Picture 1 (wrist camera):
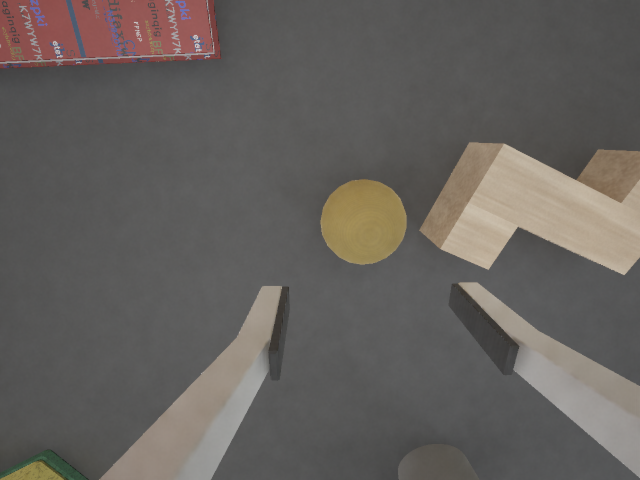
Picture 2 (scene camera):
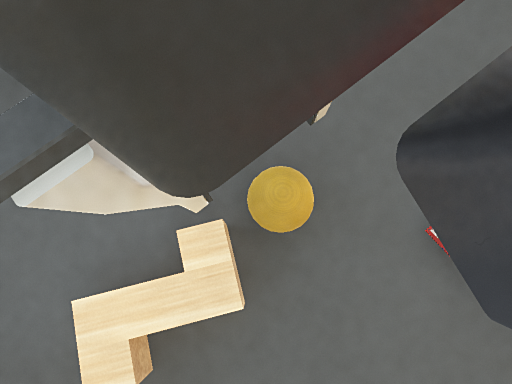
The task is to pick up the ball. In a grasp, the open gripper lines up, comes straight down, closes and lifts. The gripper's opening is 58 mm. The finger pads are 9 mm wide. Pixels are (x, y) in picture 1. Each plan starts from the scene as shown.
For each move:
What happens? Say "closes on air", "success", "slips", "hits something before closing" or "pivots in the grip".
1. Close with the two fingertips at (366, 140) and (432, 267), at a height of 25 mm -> slips
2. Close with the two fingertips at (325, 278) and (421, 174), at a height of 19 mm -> success
